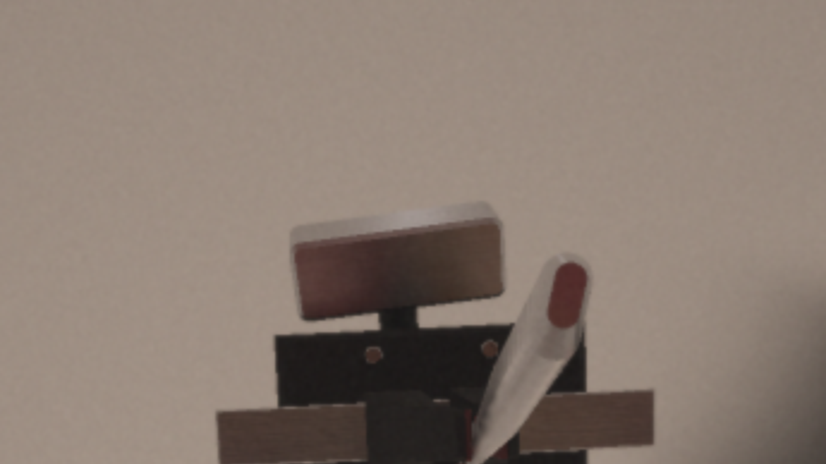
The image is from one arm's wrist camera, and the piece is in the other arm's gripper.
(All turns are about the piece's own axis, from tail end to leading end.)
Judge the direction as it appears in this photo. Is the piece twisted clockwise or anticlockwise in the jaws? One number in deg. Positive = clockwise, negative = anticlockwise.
16

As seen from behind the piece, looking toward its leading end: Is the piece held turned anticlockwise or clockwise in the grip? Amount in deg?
Anticlockwise, 16 degrees

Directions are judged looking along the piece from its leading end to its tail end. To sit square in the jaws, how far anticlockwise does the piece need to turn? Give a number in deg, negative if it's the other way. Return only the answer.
16

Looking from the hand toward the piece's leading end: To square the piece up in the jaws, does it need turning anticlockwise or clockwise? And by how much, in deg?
Clockwise, 16 degrees
